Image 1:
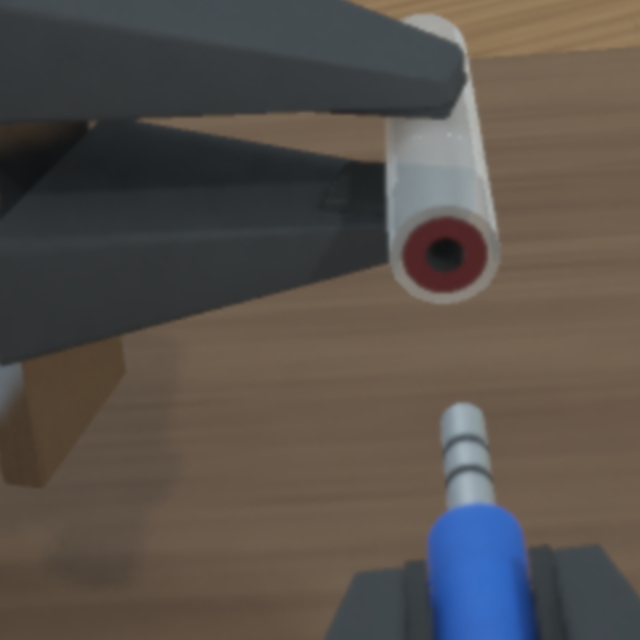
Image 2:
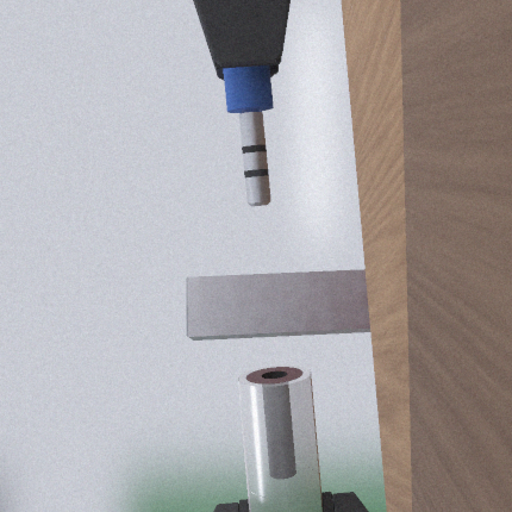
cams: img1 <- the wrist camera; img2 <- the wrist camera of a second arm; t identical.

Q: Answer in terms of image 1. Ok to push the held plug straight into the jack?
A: Yes. It's lined up and straight, so slide it straight in.
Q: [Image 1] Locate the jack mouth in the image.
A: [445, 255]
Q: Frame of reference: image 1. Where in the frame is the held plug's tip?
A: [462, 418]
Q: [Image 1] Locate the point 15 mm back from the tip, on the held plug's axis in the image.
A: [476, 553]
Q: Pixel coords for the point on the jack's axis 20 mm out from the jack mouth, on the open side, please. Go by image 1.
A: [458, 384]
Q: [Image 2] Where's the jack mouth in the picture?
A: [274, 375]
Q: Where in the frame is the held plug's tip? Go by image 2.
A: [259, 205]
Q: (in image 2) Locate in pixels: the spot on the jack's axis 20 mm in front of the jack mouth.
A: [262, 236]
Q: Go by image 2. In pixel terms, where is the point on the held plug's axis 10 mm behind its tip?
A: [253, 137]
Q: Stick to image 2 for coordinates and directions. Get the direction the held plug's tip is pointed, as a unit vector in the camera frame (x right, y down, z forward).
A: [0.10, 0.99, -0.03]
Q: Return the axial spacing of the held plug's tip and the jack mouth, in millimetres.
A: 24.5
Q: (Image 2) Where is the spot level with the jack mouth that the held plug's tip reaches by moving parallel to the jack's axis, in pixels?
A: [274, 375]
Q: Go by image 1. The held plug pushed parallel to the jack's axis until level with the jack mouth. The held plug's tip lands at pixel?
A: [445, 254]
